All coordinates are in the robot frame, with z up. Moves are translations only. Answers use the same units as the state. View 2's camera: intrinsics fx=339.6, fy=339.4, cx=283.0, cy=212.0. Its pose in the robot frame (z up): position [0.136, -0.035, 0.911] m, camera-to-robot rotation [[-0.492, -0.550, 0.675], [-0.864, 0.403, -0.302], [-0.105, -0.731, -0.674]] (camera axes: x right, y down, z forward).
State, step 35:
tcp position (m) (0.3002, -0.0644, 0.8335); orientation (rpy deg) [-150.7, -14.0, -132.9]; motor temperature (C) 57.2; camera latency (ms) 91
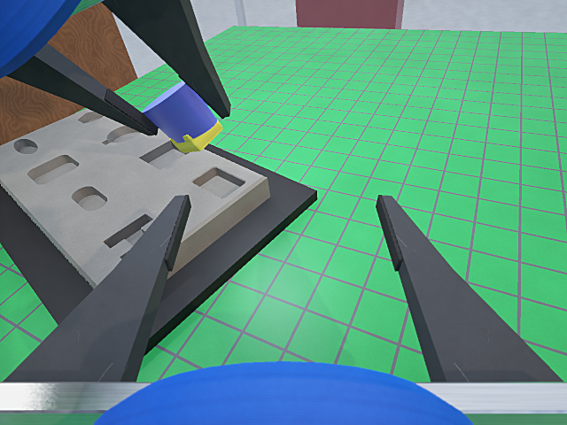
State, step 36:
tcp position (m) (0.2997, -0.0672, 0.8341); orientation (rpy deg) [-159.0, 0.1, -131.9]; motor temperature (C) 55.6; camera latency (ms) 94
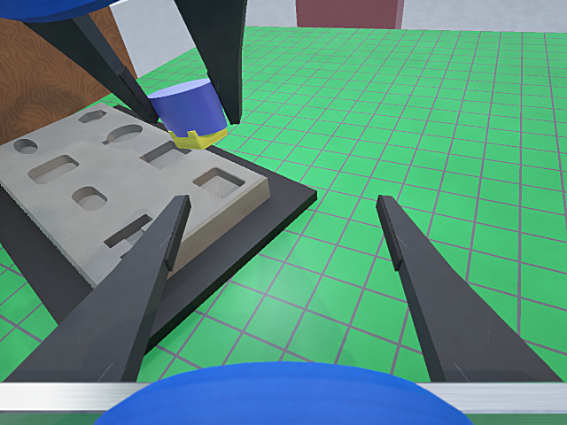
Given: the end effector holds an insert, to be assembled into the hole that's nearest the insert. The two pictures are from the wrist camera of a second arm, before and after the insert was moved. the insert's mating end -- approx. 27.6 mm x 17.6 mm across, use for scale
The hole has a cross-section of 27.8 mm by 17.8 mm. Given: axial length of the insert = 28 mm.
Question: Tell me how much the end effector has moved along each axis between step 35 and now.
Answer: (-0.0005, -0.0028, 0.0006)
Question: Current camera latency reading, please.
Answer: 94 ms
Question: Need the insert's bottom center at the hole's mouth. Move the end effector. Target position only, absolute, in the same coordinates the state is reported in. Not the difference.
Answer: (0.2981, -0.0689, 0.8080)
